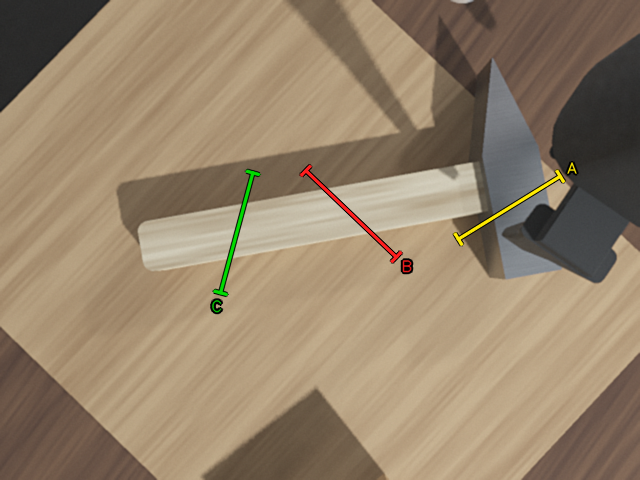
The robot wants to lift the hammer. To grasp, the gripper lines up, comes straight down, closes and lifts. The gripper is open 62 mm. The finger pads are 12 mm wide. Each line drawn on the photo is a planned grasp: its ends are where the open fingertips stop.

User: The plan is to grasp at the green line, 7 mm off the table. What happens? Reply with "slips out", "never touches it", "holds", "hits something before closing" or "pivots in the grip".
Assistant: pivots in the grip
